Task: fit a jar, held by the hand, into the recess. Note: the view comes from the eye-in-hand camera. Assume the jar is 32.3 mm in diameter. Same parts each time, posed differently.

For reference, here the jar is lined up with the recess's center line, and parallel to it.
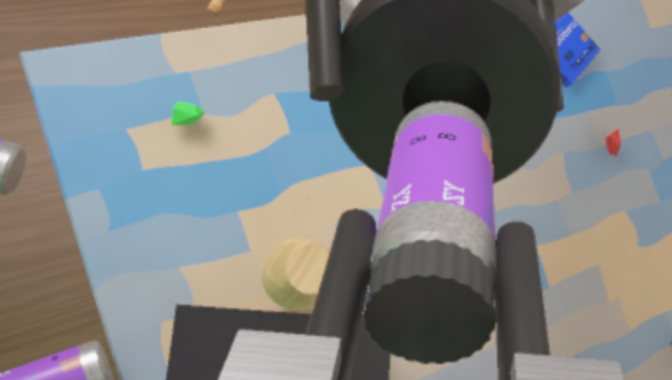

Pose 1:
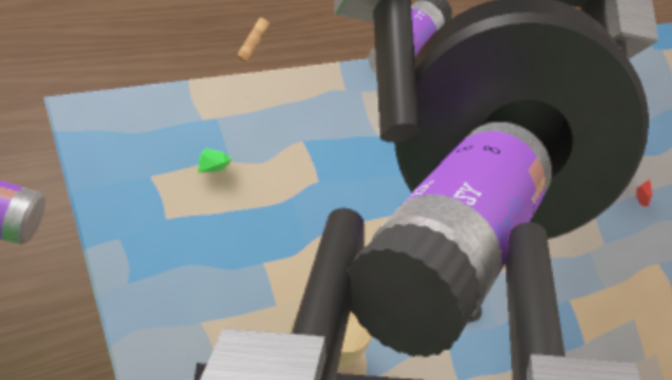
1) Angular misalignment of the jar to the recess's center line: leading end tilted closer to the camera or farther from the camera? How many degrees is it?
Farther, 7 deg
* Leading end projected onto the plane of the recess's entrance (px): (504, 153)

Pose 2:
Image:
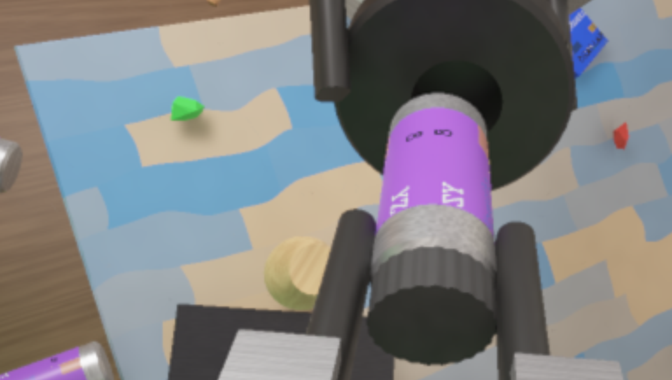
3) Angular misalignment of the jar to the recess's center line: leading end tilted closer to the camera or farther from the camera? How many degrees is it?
Closer, 3 deg
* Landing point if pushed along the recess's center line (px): (440, 103)

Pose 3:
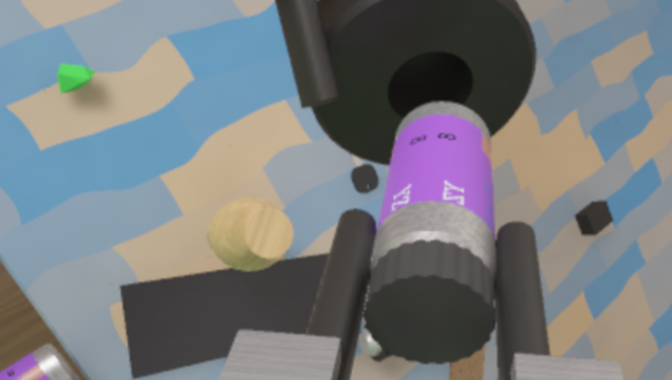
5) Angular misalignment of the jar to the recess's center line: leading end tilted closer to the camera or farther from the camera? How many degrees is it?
Farther, 17 deg
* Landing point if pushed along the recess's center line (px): (423, 80)

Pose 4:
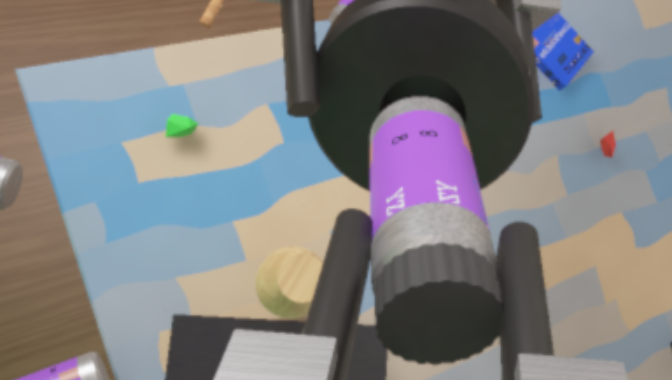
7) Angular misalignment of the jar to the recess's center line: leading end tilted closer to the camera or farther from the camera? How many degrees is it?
Closer, 1 deg
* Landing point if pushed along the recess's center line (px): (423, 98)

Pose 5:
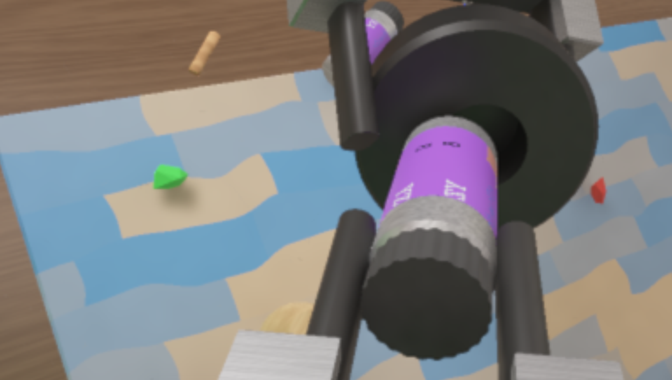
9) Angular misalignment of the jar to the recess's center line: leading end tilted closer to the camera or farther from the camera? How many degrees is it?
Farther, 2 deg
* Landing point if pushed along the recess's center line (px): (448, 148)
